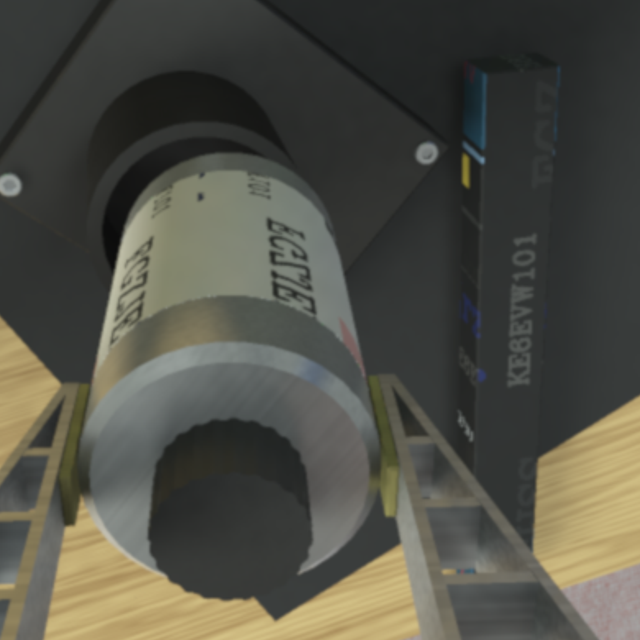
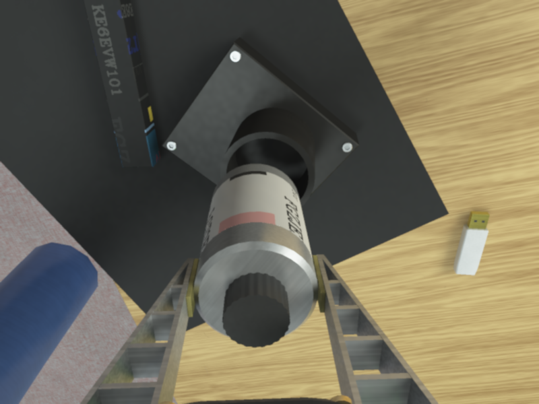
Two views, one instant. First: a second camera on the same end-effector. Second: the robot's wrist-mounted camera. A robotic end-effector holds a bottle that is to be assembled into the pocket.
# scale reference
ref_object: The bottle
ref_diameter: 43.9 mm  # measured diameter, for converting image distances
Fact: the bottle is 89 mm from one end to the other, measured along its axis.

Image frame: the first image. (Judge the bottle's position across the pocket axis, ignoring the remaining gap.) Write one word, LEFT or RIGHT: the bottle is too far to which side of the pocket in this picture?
RIGHT
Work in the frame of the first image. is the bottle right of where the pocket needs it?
yes
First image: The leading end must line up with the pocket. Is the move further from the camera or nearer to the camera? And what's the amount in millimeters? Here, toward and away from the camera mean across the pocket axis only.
further, 3.6 mm
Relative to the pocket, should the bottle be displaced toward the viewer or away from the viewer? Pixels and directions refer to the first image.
Away from the viewer
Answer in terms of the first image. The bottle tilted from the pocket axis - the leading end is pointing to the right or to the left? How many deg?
right, 7.3°
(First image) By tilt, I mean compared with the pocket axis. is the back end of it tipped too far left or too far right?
left
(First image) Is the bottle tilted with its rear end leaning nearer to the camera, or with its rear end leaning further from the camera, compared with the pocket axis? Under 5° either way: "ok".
ok
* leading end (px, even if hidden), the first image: x=229, y=248
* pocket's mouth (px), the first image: x=201, y=231
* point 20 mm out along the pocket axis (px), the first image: x=211, y=267
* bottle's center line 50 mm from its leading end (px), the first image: x=229, y=379
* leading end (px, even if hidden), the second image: x=255, y=202
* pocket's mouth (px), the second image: x=267, y=177
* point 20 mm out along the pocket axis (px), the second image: x=263, y=194
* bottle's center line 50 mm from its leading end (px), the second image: x=256, y=256
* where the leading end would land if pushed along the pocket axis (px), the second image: x=260, y=184
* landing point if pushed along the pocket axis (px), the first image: x=217, y=211
